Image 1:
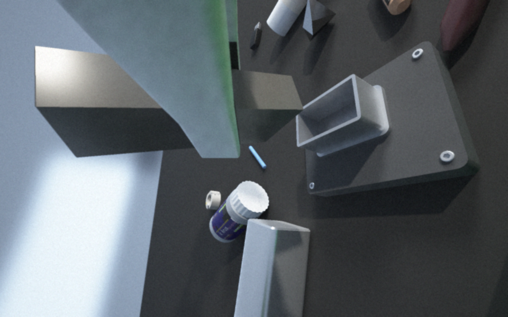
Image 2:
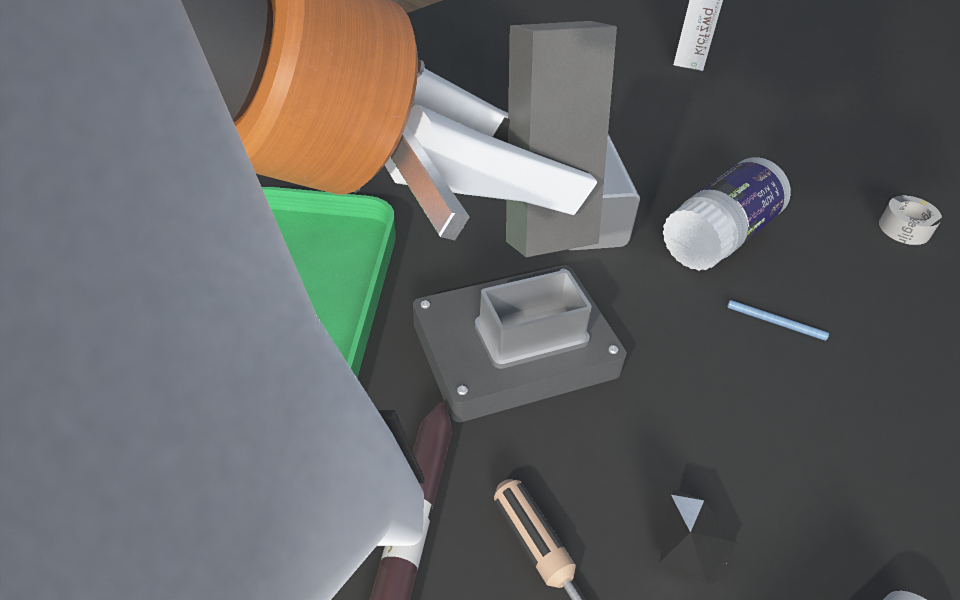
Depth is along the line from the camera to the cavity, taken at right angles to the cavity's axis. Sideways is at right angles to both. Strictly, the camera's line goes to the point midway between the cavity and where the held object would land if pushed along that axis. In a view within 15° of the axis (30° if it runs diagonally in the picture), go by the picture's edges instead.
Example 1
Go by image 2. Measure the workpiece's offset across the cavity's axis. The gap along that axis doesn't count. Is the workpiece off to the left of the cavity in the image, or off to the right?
It's off to the right.

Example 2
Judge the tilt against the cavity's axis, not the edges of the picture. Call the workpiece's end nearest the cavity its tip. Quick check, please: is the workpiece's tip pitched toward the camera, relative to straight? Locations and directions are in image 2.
Yes

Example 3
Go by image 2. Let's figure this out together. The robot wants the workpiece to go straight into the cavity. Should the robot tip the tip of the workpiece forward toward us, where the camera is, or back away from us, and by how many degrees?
Back away from us, 18 degrees.

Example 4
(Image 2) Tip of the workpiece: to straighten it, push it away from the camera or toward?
Away

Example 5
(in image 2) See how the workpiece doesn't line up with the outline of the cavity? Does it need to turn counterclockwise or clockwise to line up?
clockwise

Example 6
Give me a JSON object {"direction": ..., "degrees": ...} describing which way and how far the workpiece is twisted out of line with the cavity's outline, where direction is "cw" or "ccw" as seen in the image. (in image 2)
{"direction": "ccw", "degrees": 4}

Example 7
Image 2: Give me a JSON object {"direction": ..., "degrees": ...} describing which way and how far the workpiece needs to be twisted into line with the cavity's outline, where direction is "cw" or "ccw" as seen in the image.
{"direction": "cw", "degrees": 4}

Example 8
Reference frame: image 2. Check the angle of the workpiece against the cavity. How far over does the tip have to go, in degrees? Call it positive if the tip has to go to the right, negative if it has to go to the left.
-5°

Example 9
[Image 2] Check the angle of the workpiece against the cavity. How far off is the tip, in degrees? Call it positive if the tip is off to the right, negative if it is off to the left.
+5°

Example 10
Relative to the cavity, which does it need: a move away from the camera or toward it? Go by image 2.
toward
